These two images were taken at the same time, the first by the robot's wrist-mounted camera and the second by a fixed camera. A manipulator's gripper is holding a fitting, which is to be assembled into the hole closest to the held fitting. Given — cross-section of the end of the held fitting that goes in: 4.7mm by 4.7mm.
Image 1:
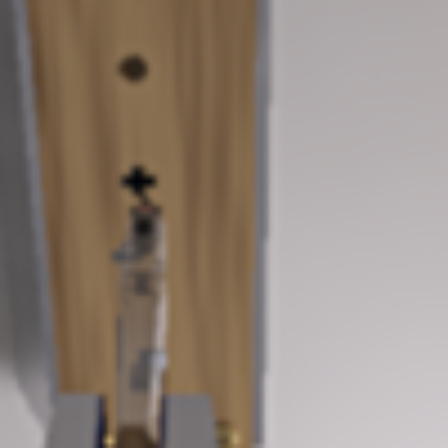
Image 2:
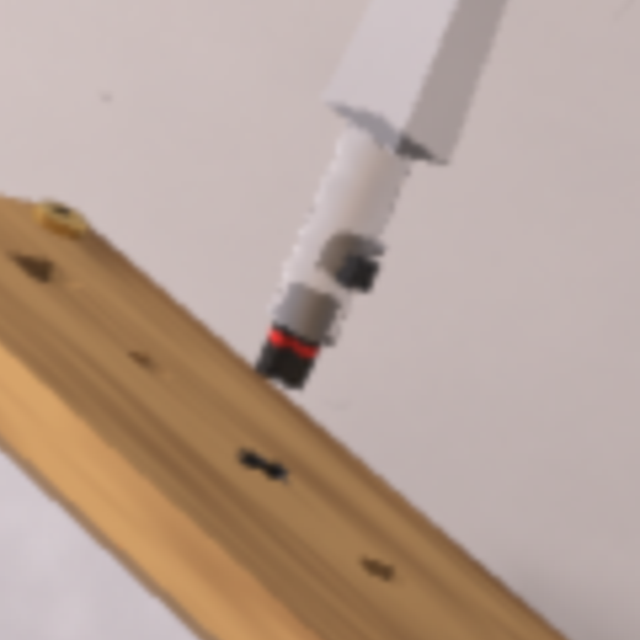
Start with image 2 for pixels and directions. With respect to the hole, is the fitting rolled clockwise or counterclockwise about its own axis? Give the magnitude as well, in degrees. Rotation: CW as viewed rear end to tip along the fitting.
Hard to tell from this view: somewhere between 16° clockwise and 20° counterclockwise. A closer look or another angle would help.
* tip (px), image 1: (146, 211)
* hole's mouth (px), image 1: (138, 181)
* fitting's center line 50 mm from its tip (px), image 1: (135, 407)
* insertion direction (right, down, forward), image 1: [-0.01, -0.60, 0.80]
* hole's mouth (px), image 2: (263, 465)
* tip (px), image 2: (279, 378)
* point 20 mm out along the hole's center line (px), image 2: (356, 259)
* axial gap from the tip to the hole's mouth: 7.7 mm
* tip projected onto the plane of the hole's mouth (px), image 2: (243, 456)
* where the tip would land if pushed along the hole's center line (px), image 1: (147, 188)
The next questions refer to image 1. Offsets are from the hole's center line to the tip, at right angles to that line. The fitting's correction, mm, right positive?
-1.5 mm
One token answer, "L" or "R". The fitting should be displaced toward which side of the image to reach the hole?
L
